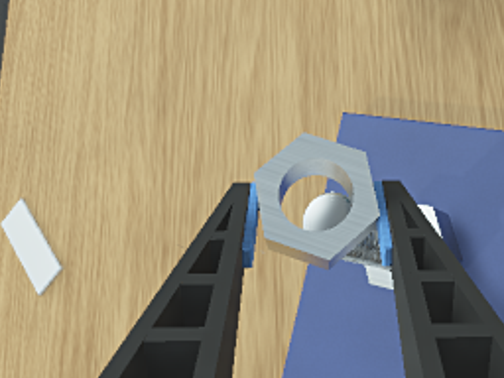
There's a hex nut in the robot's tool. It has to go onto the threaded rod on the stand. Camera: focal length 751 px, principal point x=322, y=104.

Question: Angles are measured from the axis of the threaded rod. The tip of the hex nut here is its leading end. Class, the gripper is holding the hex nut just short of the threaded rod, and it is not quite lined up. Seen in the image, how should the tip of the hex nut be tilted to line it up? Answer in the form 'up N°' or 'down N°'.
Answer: up 13°
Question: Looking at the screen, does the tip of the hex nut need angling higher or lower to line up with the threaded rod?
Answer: Higher
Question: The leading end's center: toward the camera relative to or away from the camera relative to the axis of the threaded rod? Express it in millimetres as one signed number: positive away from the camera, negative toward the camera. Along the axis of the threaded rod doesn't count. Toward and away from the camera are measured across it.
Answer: -0.3
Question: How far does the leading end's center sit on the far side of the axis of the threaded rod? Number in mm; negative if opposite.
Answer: -0.3
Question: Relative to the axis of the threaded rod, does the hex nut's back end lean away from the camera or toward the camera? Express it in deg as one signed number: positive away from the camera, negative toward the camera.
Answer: -27
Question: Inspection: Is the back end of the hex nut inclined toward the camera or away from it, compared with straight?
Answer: The back end is inclined 27° toward the camera.
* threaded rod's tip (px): x=327, y=223
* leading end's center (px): x=316, y=209
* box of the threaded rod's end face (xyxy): [302, 193, 353, 252]
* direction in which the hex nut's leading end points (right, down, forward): [0.00, 0.37, 0.93]
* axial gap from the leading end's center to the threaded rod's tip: 7.6 mm
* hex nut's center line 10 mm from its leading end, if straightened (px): x=294, y=201
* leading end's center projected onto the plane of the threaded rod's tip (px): x=331, y=214
